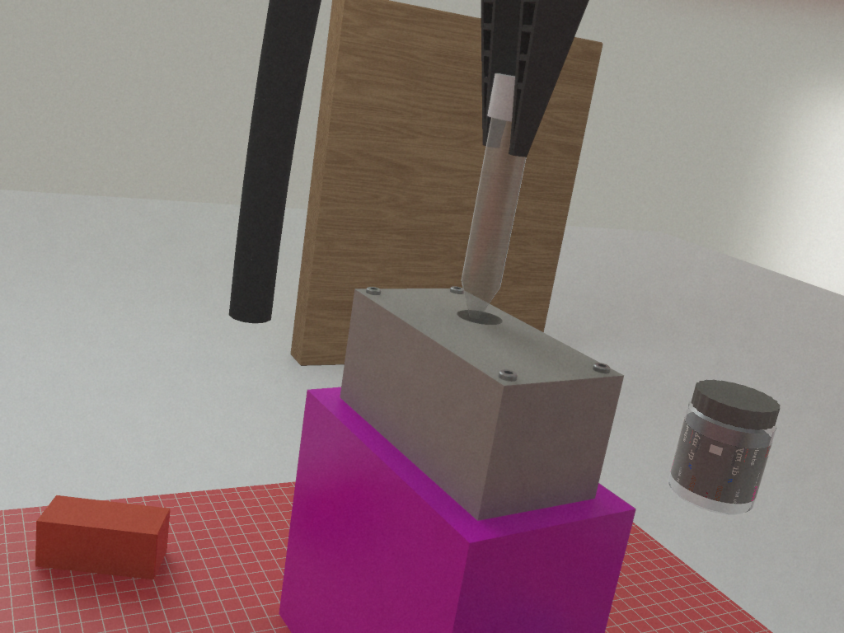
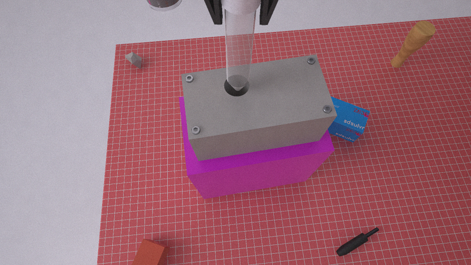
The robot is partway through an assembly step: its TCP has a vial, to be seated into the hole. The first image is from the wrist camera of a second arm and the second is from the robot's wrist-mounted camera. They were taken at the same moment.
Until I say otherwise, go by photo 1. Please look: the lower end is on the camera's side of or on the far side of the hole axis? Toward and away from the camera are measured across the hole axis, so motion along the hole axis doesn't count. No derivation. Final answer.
camera's side
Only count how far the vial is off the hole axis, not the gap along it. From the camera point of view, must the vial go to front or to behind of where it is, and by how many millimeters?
To behind, 2 mm
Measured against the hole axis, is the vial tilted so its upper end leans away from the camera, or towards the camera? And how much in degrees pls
towards, 1°
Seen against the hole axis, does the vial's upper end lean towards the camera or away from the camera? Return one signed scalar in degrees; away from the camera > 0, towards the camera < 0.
-1
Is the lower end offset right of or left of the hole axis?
left
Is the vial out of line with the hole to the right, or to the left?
left
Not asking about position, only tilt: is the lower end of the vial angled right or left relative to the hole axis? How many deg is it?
left, 1°
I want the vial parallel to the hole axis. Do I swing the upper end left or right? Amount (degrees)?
left, 1°
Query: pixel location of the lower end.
(474, 317)
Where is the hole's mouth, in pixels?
(479, 317)
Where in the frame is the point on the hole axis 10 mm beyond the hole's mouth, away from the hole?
(484, 292)
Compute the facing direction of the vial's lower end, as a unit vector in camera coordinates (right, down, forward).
[-0.16, 0.94, 0.30]
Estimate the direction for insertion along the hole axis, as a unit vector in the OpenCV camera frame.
[-0.15, 0.95, 0.28]
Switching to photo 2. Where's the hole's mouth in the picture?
(236, 85)
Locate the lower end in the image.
(237, 88)
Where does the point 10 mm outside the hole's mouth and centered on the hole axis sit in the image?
(236, 77)
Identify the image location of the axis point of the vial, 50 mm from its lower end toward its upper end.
(239, 38)
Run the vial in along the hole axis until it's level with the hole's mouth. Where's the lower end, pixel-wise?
(237, 88)
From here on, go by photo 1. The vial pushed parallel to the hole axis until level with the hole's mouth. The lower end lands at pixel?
(474, 317)
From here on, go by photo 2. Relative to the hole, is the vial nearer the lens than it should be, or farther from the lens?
Nearer
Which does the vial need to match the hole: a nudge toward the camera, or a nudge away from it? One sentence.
It needs a nudge away from the camera.
